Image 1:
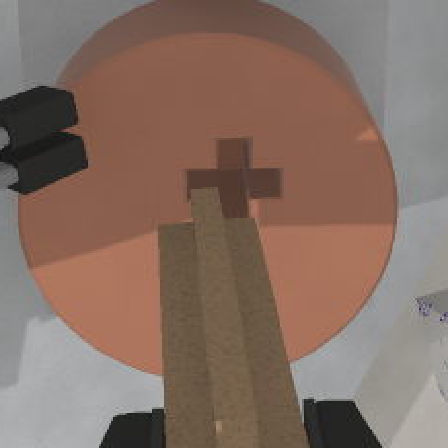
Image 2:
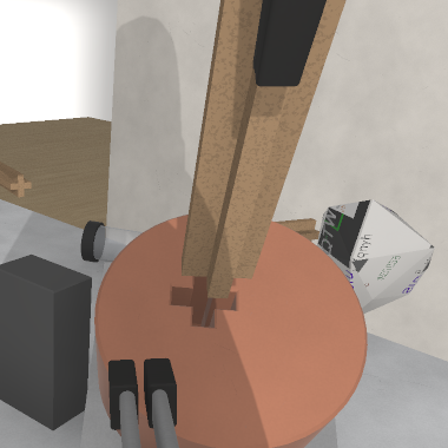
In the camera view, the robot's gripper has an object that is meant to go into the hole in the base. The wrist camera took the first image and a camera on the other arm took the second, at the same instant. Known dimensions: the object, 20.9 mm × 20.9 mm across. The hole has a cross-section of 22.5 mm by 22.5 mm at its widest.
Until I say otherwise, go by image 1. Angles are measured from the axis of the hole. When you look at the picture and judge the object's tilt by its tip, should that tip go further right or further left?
The tip should go further right.
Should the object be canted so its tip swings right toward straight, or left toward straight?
Right
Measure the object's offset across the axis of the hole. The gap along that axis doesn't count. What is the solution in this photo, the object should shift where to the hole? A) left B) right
B
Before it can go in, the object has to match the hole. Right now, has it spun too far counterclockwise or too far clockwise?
counterclockwise
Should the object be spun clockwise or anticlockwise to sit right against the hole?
clockwise
